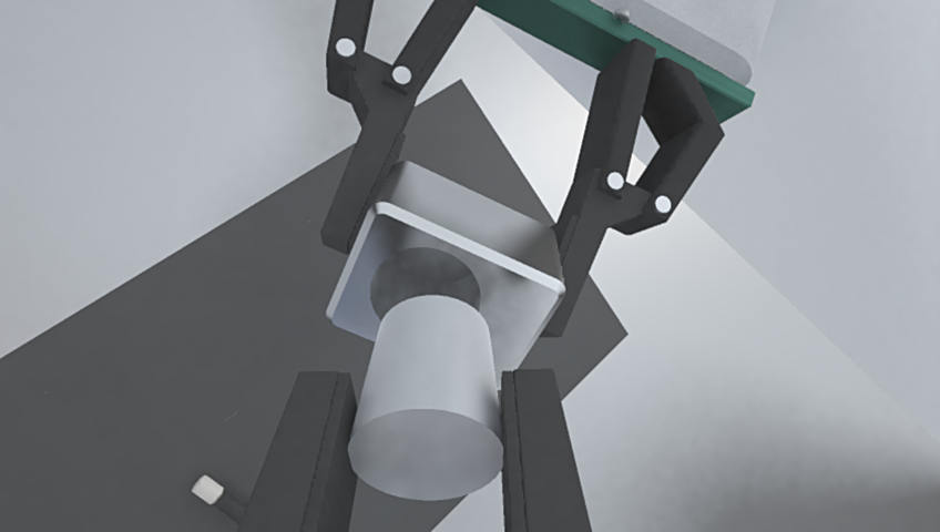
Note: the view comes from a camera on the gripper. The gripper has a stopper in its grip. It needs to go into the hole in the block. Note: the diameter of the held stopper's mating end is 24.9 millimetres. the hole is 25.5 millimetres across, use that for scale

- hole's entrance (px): (425, 297)
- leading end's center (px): (434, 337)
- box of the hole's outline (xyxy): [369, 247, 480, 342]
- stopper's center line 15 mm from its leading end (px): (430, 394)
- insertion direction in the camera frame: [0.06, -0.47, 0.88]
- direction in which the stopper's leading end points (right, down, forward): [0.00, -0.61, 0.79]
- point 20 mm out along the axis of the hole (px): (412, 349)
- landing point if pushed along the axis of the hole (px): (441, 303)
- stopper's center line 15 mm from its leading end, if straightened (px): (425, 384)
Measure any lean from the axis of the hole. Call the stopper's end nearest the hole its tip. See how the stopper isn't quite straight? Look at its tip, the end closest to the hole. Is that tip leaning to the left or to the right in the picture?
Left
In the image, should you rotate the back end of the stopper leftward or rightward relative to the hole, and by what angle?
Leftward, 5°
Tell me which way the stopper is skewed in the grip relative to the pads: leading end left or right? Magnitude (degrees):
0°
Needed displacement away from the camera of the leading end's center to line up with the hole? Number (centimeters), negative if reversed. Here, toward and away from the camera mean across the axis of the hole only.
-0.1
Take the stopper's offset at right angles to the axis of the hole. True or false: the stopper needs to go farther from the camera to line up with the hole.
False
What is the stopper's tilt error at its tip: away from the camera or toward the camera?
The tip is off by 9° toward the camera.
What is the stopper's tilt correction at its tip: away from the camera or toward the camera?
The tip needs 9° away from the camera.
